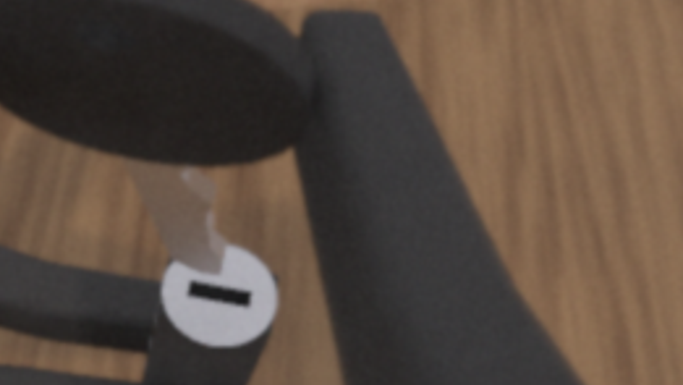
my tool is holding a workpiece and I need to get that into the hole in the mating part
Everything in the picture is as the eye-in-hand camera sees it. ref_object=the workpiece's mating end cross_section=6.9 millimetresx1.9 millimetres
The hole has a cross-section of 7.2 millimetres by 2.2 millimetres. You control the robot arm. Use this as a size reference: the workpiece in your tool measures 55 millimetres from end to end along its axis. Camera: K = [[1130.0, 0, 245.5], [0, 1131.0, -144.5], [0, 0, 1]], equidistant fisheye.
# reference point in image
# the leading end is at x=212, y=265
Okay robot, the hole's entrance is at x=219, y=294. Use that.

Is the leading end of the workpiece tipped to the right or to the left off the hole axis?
Right
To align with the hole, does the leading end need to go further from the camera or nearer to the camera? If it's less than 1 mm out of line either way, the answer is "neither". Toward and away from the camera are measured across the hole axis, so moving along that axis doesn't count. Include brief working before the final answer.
Leading end at x=212, y=265, hole at x=219, y=294
Gap along the axis ≈ 12.0 mm
Pushed straight in, it lands at x=197, y=312
Its miss has a component of 23.9 px nearer to the camera
Scale that way ≈ 7.89 px/mm
Offset = 23.9 / 7.89 = 3.0 mm
So: Further
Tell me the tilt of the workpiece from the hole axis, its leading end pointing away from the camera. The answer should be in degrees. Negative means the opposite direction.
12
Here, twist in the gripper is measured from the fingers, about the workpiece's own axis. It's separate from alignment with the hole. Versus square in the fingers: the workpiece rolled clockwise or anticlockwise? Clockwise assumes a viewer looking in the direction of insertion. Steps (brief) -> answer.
Across its leading end, its midline runs from x=202, y=264 to x=221, y=267
Square in the fingers, that would run from x=201, y=266 to x=222, y=265
So it's rolled about 12° clockwise
So: Clockwise
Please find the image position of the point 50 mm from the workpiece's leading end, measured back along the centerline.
x=109, y=15
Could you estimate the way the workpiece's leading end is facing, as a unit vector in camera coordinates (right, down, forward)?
[0.11, 0.63, 0.77]
